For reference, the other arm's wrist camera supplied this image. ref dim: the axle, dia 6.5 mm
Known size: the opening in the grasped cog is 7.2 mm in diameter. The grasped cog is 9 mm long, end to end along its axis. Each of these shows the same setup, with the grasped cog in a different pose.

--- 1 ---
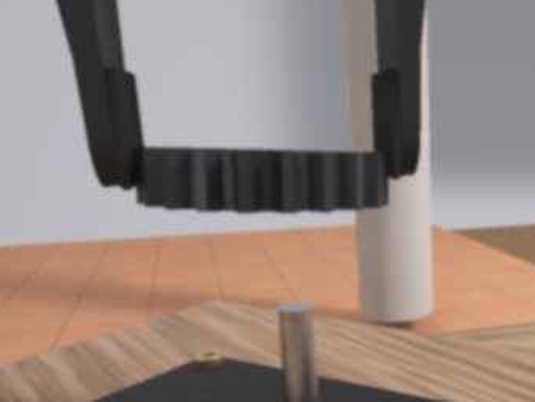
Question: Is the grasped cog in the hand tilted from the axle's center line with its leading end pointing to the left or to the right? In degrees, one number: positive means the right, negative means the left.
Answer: -2

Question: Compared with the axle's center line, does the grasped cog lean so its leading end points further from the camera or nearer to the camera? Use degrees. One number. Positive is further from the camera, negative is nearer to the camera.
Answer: -2

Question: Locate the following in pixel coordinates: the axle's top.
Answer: (295,307)

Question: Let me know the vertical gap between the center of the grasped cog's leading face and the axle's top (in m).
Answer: 0.0197

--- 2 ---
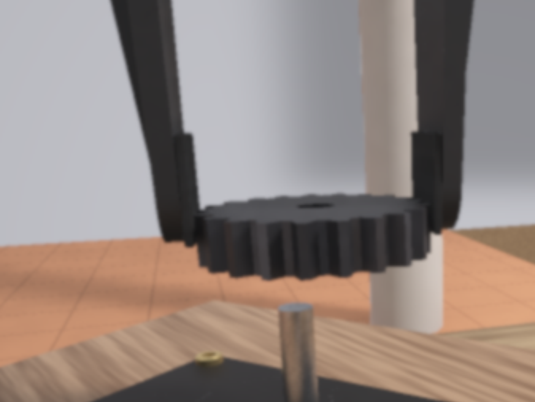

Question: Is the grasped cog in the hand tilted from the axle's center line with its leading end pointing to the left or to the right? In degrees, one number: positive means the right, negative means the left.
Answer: 1

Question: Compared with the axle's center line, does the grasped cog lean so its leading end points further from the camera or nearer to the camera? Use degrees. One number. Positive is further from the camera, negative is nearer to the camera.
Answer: 0

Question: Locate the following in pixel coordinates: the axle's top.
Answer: (295,307)

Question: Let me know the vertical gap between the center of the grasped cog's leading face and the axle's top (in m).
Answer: 0.0091

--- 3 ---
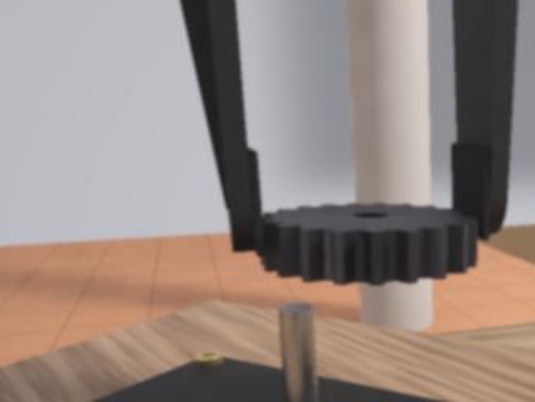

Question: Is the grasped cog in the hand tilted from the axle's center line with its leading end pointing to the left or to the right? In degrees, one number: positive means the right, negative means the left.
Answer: -1

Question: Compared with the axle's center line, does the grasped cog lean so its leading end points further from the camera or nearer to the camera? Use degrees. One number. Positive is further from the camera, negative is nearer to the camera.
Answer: 0

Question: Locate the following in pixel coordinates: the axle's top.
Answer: (295,307)

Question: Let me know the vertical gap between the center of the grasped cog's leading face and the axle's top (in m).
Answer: 0.0063

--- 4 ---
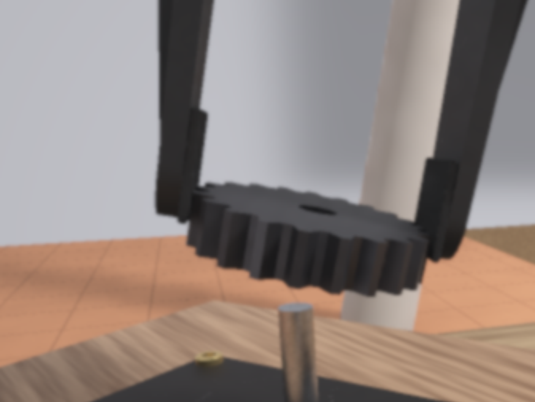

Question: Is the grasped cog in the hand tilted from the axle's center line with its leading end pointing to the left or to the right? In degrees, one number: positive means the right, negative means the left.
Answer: -13

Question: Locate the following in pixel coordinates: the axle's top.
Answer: (295,307)

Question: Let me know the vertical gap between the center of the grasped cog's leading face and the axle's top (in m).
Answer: 0.0089

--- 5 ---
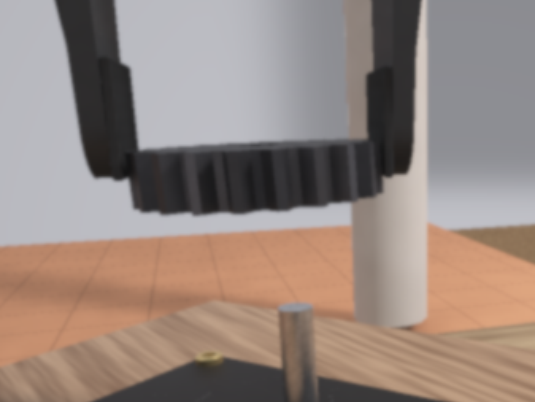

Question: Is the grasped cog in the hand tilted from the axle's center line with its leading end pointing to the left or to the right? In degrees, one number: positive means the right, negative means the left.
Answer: 2

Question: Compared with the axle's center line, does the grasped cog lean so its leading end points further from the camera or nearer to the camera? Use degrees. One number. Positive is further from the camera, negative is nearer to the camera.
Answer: 0

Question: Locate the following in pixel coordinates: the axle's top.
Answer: (295,307)

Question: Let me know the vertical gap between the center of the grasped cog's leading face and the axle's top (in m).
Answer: 0.0205

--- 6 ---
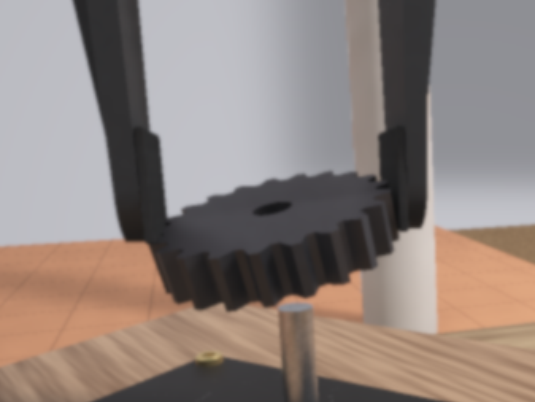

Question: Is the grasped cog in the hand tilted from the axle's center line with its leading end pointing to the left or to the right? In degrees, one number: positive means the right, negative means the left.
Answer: 11

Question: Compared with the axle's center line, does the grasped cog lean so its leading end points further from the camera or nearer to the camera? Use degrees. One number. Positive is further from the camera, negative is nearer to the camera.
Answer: 10

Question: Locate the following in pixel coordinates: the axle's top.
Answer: (295,307)

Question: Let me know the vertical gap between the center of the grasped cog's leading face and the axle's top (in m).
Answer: 0.0096

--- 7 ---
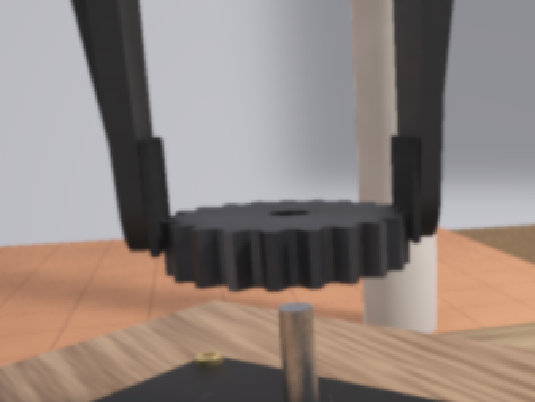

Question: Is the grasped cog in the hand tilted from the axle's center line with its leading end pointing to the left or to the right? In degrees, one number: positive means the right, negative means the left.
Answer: 0

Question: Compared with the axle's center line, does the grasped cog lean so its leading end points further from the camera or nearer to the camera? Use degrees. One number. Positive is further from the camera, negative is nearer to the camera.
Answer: 0

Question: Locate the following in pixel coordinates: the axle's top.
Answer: (295,307)

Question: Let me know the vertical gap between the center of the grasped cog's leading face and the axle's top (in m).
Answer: 0.0084

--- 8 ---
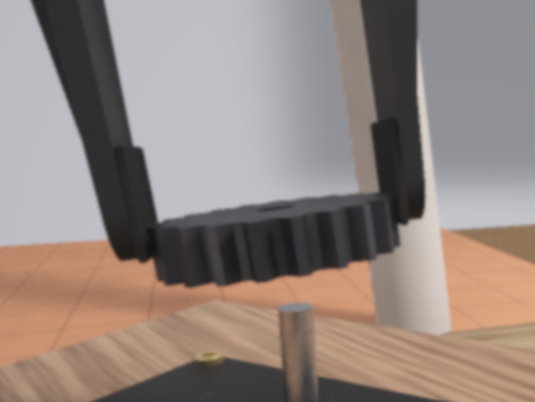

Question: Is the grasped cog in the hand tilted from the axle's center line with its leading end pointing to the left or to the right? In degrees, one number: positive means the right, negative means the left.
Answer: 6

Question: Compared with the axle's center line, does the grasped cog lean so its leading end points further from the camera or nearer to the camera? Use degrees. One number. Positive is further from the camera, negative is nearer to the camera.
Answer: -3

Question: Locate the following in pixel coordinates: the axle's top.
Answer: (295,307)

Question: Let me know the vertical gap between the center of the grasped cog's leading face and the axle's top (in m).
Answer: 0.0093
